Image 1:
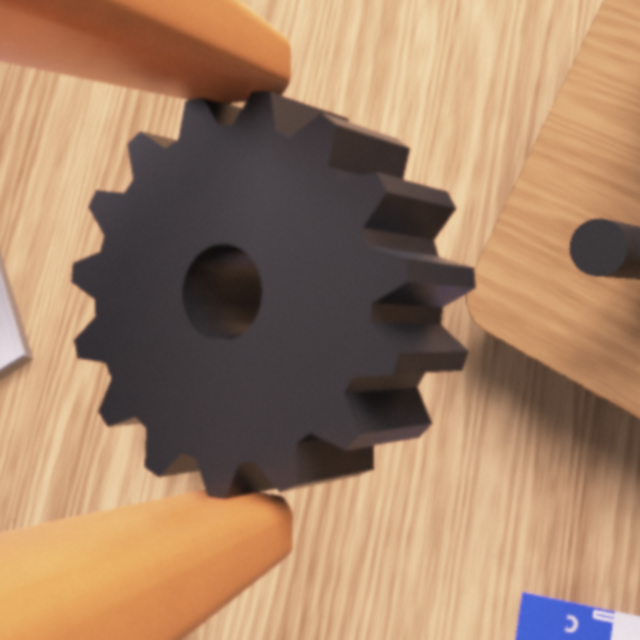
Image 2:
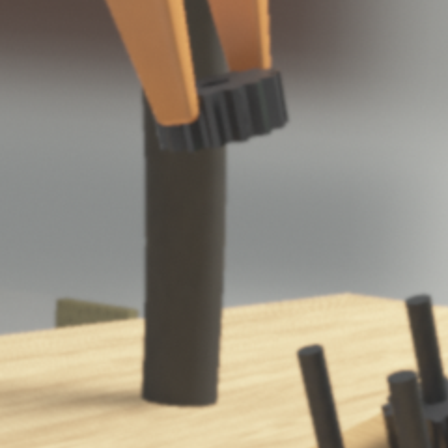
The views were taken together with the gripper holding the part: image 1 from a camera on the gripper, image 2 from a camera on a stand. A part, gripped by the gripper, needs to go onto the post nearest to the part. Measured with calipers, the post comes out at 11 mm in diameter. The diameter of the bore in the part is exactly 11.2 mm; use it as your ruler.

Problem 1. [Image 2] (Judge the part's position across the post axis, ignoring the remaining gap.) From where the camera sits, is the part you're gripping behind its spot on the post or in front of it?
In front

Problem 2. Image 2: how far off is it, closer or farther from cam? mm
closer, 4.0 mm

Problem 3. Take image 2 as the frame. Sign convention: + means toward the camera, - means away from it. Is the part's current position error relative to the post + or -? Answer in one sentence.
The error is +.

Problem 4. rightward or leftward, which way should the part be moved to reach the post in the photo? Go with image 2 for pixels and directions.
rightward

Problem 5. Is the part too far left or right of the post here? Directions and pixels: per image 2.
left

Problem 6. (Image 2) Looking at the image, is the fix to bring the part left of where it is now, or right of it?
The fix is to bring it right.

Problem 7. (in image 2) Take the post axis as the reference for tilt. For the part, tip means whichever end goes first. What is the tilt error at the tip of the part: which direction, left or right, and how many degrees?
Left, 2°

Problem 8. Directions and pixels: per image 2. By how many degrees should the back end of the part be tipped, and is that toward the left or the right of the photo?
2°, toward the left.
